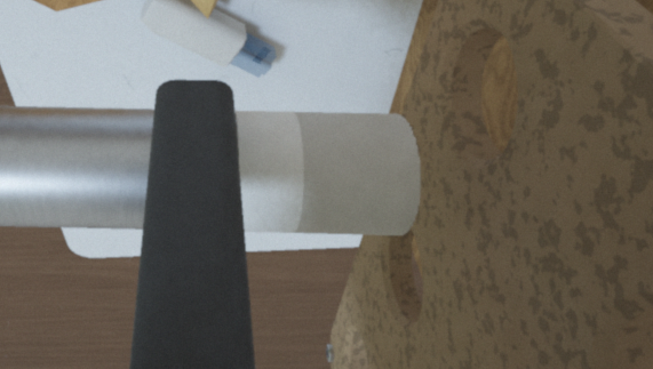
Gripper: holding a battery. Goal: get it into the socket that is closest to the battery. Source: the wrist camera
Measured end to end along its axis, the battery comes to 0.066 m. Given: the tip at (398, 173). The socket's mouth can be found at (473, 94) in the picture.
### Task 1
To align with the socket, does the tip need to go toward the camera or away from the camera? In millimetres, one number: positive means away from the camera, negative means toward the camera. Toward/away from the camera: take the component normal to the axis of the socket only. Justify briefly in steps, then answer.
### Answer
Tip at (398, 173), socket at (473, 94)
Gap along the axis ≈ 13.3 mm
Pushed straight in, it lands at (486, 174)
Its miss has a component of 10.3 px toward the camera
Scale that way ≈ 3.37 px/mm
Offset = 10.3 / 3.37 = 3.1 mm
Final answer: 3.1
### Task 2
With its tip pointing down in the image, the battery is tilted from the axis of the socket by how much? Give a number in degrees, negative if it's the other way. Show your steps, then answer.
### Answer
Tip at (398, 173)
50 mm back along its center line: (71, 166)
If it were straight, that would be at (70, 171)
The difference has a component of 4.8 px up in the image
At about 6.54 px/mm, that's 4.8 / 6.54 = 0.7 mm
Its rear end leans asin(0.7 / 50) = 1° that way, so its tip points down in the image
Final answer: 1
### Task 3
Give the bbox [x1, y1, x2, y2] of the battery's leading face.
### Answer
[378, 114, 423, 235]
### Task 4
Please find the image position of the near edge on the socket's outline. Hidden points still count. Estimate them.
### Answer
(511, 88)
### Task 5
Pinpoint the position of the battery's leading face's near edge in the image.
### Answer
(423, 178)
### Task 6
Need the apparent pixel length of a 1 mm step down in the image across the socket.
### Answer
6.3
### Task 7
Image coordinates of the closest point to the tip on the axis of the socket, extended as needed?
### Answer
(389, 93)
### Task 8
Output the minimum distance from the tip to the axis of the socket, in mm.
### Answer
12.8
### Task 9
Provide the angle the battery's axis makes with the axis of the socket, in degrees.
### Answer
1
